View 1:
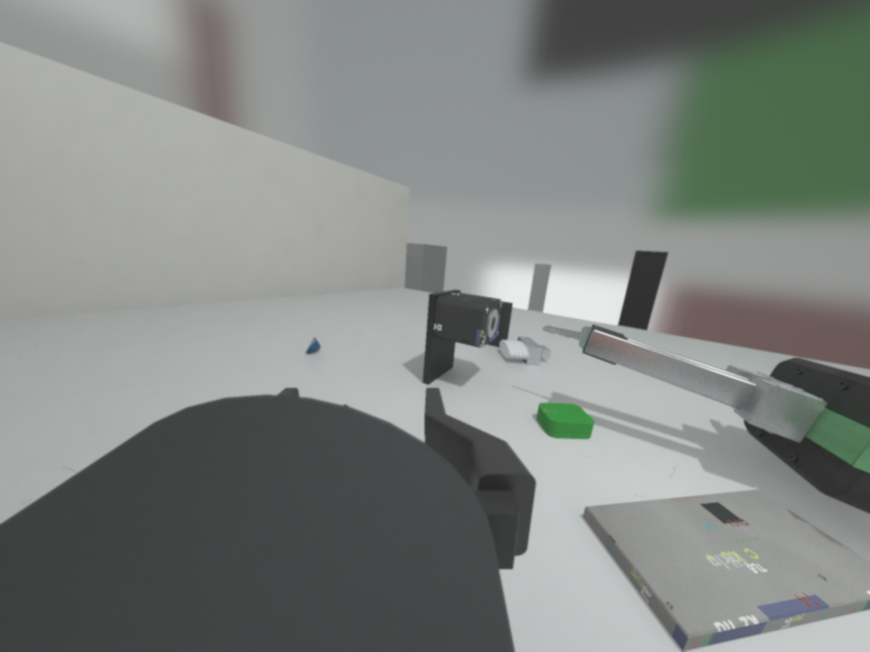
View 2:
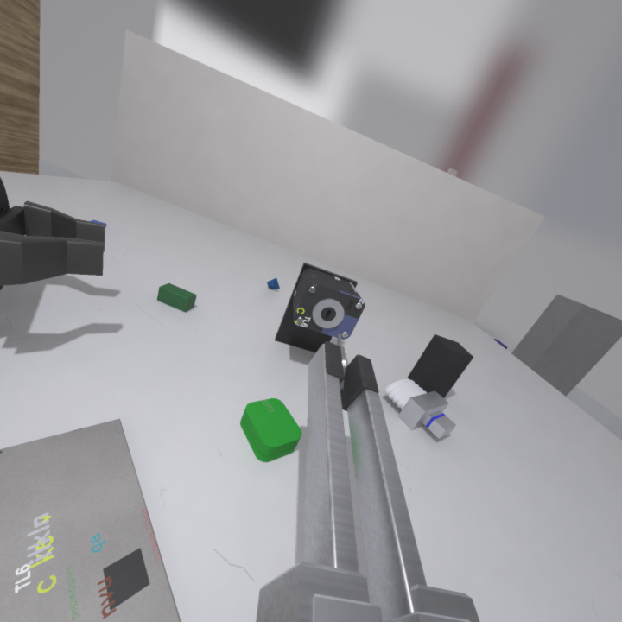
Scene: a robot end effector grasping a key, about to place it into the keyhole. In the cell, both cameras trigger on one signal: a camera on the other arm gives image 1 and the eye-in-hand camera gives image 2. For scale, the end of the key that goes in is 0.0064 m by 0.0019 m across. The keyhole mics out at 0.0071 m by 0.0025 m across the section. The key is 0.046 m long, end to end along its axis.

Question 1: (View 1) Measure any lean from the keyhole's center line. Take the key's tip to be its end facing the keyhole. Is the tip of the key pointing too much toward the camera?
No

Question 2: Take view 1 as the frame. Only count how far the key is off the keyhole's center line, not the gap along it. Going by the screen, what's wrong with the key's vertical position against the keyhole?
It's high
